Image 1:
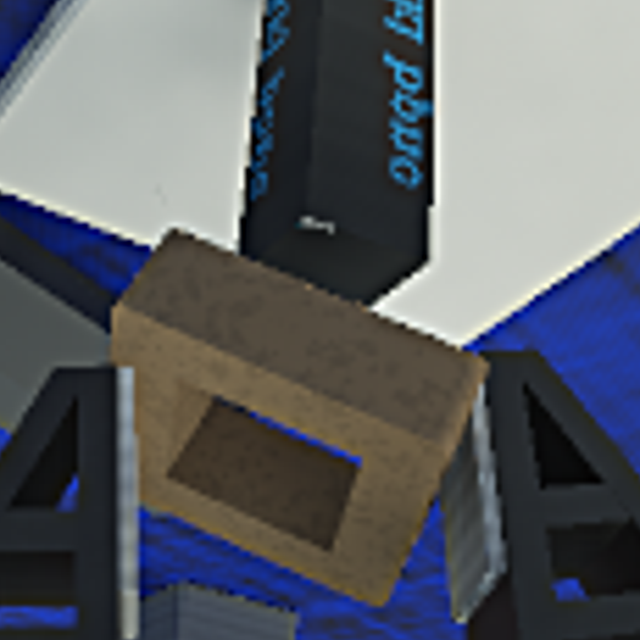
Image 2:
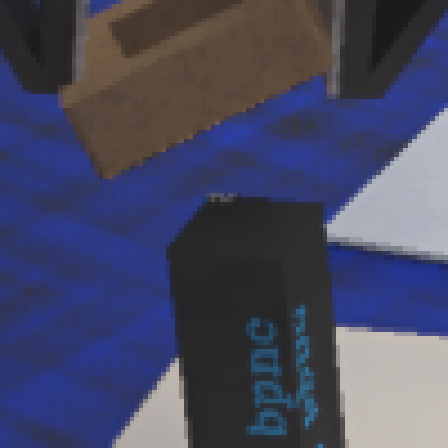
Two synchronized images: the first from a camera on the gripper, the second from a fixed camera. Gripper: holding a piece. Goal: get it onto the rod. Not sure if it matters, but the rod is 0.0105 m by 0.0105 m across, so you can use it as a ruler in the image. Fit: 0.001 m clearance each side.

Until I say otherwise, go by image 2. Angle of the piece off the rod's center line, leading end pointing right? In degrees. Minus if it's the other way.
21

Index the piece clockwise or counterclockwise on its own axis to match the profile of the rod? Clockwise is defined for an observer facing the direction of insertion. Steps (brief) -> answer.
Across its leading end, its midline runs from (98, 142) to (327, 29)
Matched to the rod, that would run from (108, 119) to (320, 51)
So it's rolled about 26° counterclockwise
Final answer: Clockwise

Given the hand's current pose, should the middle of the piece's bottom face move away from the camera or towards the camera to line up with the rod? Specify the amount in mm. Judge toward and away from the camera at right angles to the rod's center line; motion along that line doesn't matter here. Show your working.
Image 2: leading end at (212, 86), rod at (245, 226)
Image 1: leading end at (304, 386), rod at (330, 271)
Let g be the gap along the axis, d the offset away from image 2's camera, and s the offset to the right in image 2
s ≈ -1.5 mm
In image 2 it looks 12.1 mm out along the axis: 0.89 g + 0.46 d = 12.1
In image 1 it looks 7.8 mm out along the axis: 0.86 g - 0.51 d + 0.06 s = 7.8
Solving: g = 11.5 mm, d = 4.0 mm
Final answer: 4.0 mm towards

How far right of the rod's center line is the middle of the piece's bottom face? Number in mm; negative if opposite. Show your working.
Leading end at (212, 86), rod at (245, 226)
Gap along the axis ≈ 11.6 mm
Pushed straight on, it lands at (225, 207)
Its miss has a component of 17.8 px left
Scale that way ≈ 11.67 px/mm
Offset = 17.8 / 11.67 = 1.5 mm
Final answer: -1.5

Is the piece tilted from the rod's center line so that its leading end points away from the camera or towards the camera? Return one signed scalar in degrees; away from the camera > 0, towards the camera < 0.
-7
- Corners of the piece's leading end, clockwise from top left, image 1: (168, 220), (493, 356), (423, 529), (150, 407)
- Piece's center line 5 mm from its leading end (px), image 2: (186, 36)
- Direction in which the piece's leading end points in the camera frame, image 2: [0.44, 0.87, 0.24]
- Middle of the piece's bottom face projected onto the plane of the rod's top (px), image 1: (317, 240)

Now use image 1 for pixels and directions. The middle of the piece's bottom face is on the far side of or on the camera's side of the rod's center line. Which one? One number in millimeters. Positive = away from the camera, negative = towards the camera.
-4.0

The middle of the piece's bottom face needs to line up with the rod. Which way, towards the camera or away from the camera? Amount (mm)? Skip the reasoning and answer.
4.0 mm away
